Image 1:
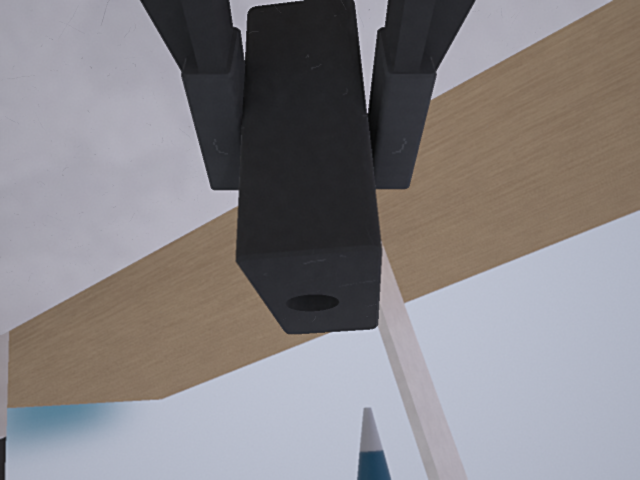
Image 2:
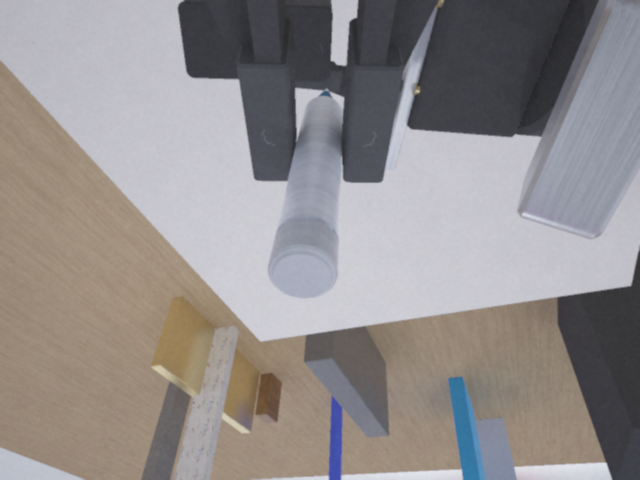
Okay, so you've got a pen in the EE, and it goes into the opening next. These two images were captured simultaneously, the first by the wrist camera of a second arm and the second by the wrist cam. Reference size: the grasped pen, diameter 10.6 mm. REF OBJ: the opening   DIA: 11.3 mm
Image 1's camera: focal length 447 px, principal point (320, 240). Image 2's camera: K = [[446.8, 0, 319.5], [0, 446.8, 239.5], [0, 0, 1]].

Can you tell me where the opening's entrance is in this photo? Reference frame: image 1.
(312, 303)
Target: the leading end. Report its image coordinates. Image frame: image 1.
(367, 407)
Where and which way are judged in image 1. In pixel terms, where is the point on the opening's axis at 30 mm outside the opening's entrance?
(317, 462)
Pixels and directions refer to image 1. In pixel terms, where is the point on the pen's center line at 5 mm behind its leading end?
(371, 447)
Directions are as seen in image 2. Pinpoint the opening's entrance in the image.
(256, 37)
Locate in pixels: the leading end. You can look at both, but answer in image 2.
(326, 90)
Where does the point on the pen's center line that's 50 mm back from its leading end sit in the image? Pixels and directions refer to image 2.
(317, 163)
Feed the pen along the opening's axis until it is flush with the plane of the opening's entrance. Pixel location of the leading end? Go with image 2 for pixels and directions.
(326, 70)
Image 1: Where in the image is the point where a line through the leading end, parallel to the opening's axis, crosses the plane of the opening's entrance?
(354, 254)
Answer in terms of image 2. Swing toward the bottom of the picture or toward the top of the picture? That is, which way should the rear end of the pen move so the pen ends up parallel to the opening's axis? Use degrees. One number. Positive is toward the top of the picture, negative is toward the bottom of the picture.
1
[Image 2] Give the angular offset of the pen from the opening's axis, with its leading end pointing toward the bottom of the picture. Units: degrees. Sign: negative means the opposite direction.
-1
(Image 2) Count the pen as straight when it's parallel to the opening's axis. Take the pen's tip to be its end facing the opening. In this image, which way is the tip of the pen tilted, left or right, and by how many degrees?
Right, 3 degrees
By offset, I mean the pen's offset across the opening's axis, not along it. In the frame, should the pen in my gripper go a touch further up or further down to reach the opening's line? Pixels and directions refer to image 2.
up
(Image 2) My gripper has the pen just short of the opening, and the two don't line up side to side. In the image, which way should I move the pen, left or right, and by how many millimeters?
Left, 23.4 mm
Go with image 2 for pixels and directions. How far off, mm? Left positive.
-23.4 mm
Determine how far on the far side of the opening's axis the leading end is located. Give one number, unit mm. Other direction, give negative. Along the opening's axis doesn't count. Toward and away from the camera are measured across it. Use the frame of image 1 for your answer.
-24.2
